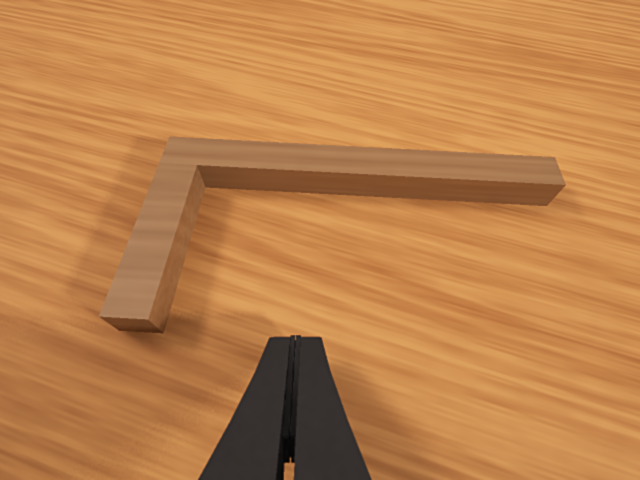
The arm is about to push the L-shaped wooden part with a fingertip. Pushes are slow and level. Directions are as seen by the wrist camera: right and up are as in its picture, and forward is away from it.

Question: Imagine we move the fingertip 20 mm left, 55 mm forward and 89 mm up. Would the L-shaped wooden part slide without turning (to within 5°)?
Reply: No.

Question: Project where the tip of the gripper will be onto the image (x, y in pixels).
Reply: (261, 119)

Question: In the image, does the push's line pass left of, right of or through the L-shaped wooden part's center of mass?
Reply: Left of it

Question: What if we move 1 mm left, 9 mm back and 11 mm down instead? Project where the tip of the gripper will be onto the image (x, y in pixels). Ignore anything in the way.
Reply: (291, 393)

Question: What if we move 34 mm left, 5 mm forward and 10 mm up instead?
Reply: (194, 310)
